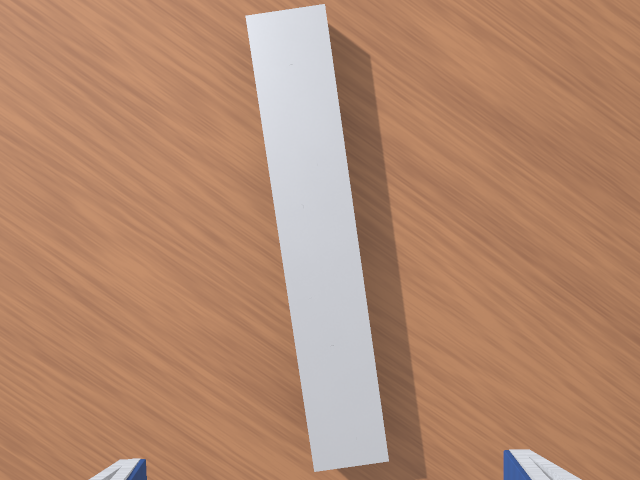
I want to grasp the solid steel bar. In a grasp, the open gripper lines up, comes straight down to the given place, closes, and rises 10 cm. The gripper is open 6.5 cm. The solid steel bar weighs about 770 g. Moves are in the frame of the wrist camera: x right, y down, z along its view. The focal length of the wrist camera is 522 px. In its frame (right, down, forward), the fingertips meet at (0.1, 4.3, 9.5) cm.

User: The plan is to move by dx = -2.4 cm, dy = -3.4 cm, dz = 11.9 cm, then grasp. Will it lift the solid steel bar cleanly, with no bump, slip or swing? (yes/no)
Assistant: no

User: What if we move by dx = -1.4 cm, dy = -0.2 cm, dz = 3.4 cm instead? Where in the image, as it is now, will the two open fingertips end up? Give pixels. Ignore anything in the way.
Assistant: (137, 412) and (400, 405)
